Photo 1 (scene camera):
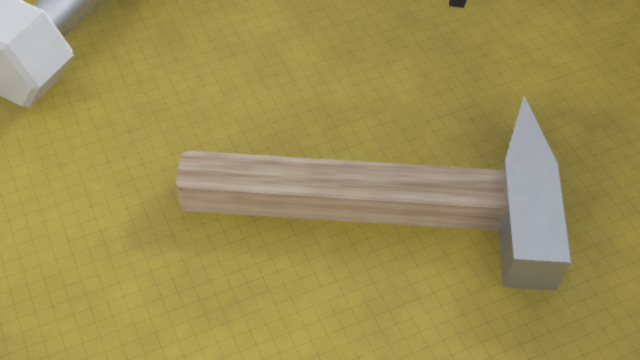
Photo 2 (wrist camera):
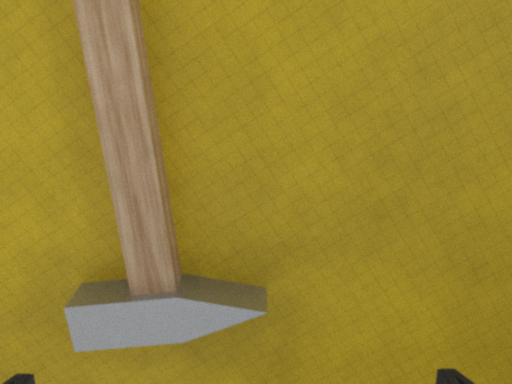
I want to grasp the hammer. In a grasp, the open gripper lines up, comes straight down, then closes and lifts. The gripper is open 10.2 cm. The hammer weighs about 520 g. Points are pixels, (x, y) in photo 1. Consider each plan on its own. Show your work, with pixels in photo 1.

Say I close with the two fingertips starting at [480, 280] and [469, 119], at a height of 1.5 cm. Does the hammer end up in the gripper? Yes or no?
Way in: clear.
The fingers overlap it by 0.5 cm from their tips.
Width at the pads: 2.4 cm
Once gripped, the pads press on it head-on.
Weight: about 520 g
Center of mass: [510, 202], 1.9 cm horizontally from the middle of where it's gripped
The pads can hold that.
Answer: Yes

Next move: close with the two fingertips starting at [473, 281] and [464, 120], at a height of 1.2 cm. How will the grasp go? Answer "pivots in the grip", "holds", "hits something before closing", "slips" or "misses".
Way in: clear.
The fingers overlap it by 0.8 cm from their tips.
Width at the pads: 2.3 cm
Once gripped, the pads press on it head-on.
Weight: about 520 g
Center of mass: [510, 202], 2.2 cm horizontally from the middle of where it's gripped
The pads can hold that.
Answer: holds
